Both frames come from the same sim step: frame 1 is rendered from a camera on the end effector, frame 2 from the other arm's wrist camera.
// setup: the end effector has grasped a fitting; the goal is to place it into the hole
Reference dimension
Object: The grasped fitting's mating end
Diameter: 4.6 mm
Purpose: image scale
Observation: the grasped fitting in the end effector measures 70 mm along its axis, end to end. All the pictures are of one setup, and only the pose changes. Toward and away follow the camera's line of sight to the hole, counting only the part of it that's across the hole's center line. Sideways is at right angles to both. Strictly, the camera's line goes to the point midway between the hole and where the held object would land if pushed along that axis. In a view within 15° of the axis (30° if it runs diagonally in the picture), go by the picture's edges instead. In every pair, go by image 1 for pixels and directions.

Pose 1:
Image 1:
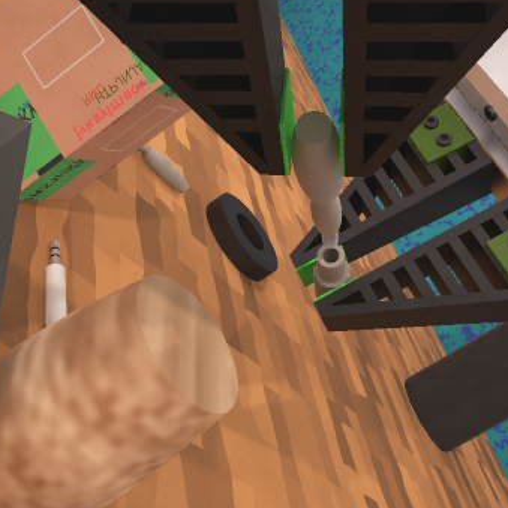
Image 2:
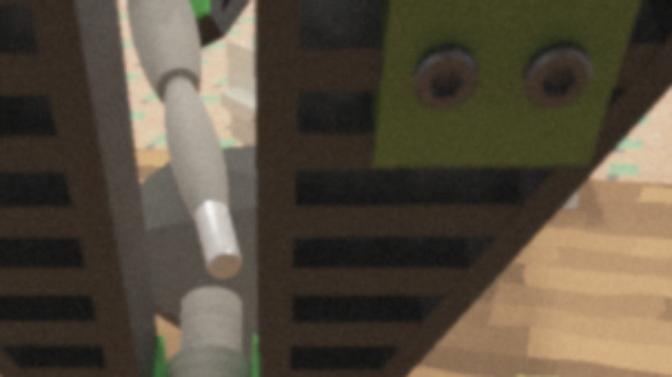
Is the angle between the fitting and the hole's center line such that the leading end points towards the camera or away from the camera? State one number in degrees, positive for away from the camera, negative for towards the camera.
13

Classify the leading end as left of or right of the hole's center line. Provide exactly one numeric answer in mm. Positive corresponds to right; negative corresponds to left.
0
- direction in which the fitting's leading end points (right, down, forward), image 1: [0.08, 0.32, 0.94]

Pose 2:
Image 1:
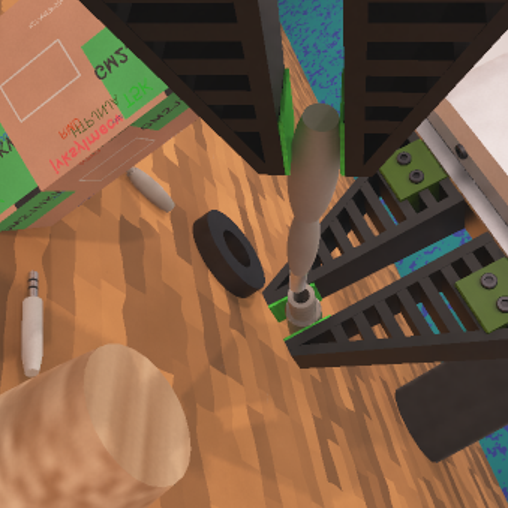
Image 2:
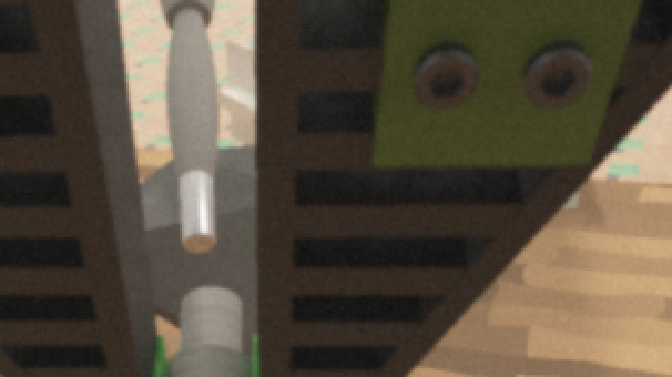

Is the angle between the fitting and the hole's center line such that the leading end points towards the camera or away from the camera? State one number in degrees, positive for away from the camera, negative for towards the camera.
1

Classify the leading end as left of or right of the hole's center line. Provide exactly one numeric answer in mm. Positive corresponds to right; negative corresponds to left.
-1
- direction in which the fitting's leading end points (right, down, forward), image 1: [-0.07, 0.53, 0.85]

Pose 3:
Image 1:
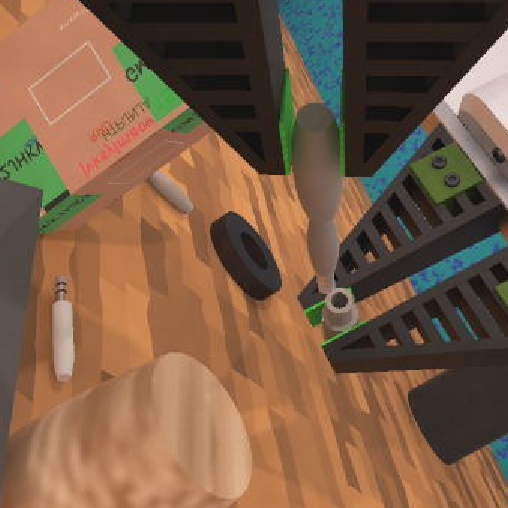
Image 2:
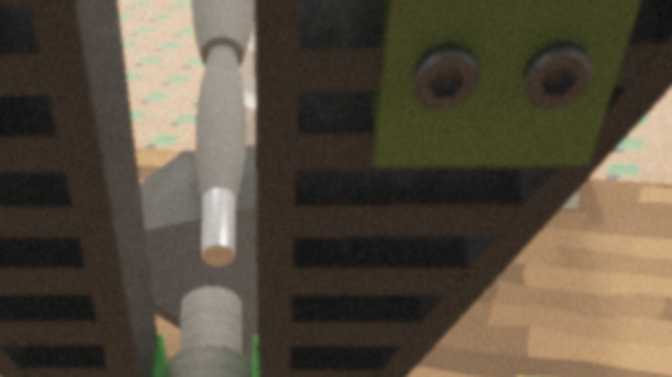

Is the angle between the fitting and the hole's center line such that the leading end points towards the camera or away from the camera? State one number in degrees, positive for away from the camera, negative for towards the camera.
0

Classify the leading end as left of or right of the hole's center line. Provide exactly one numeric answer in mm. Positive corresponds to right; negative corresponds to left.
-3
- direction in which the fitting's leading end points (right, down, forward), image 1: [0.06, 0.53, 0.84]

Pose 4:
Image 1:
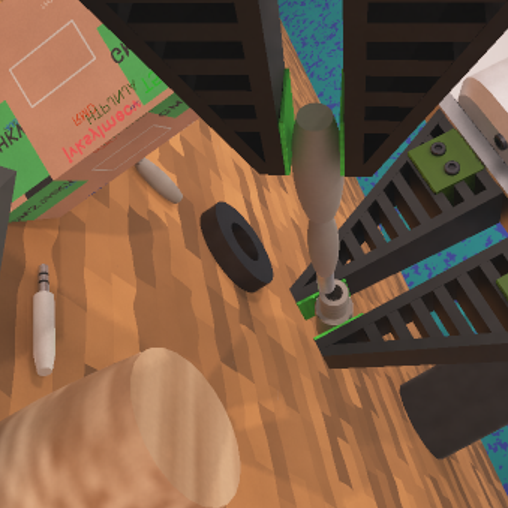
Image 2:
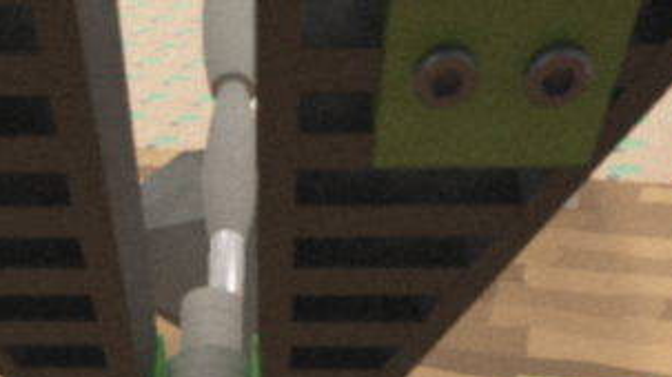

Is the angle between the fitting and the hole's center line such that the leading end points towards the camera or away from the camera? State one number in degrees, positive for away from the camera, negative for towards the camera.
-1

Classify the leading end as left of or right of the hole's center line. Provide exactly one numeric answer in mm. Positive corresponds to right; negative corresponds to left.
-2
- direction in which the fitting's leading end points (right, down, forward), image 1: [0.06, 0.53, 0.84]

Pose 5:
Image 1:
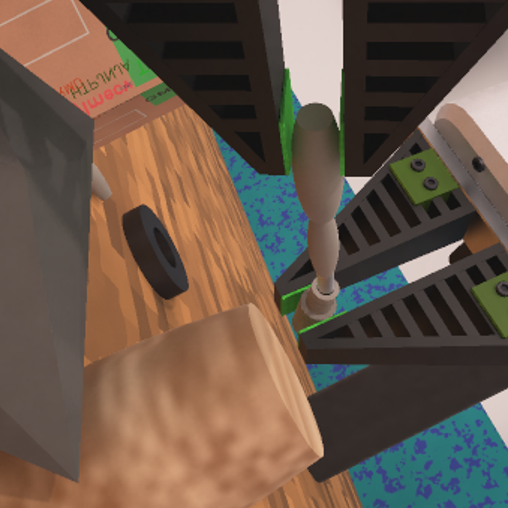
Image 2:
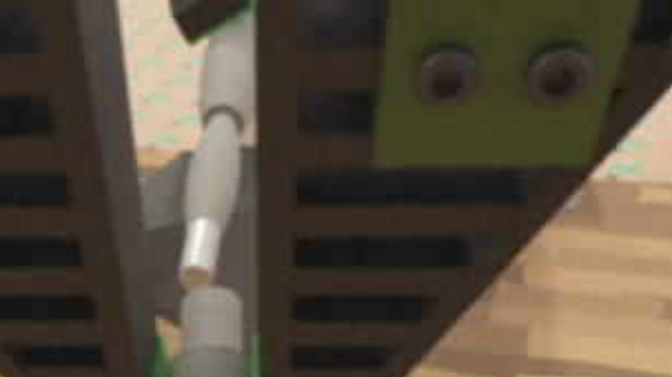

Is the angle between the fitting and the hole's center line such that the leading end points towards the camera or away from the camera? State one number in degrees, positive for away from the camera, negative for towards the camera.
7
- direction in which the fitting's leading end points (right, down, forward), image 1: [0.06, 0.53, 0.84]

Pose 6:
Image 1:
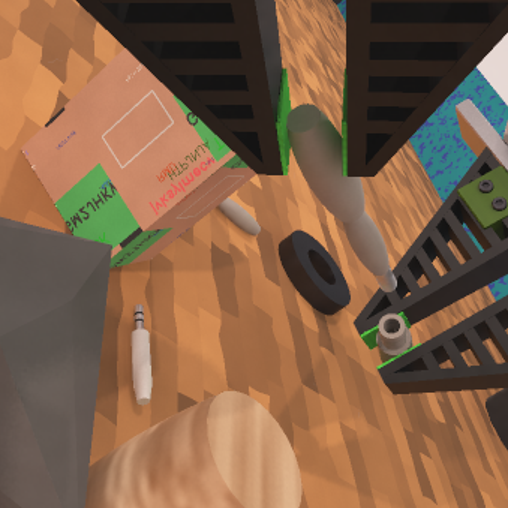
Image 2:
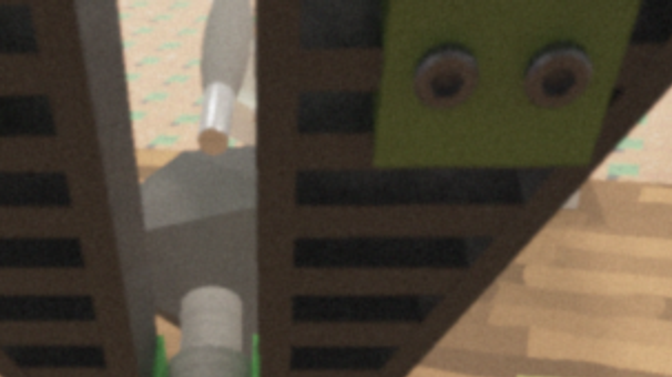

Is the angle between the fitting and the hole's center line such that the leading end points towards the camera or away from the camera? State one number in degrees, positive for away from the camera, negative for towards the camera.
-1

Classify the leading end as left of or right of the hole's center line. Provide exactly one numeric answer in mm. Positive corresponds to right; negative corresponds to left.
1
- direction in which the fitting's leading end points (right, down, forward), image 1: [0.33, 0.52, 0.79]
